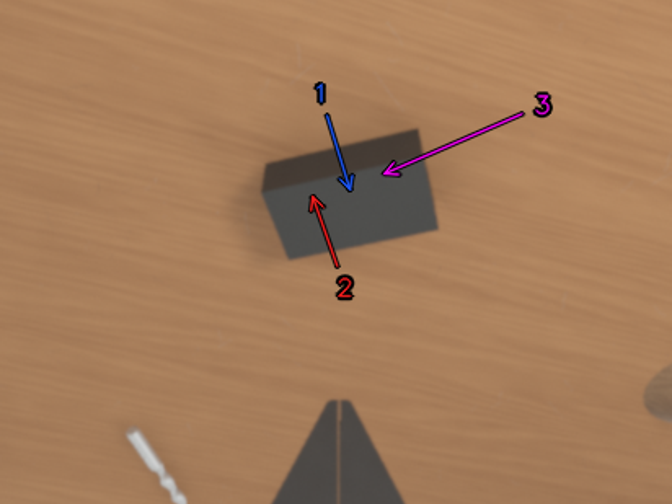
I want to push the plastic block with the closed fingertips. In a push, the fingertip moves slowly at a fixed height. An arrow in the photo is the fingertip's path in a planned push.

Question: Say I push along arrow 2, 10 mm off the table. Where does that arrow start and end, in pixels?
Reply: From [337, 266] to [312, 196]

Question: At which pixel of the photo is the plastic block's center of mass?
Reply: [351, 196]

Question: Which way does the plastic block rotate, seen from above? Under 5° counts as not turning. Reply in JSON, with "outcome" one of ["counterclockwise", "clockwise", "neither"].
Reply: {"outcome": "clockwise"}
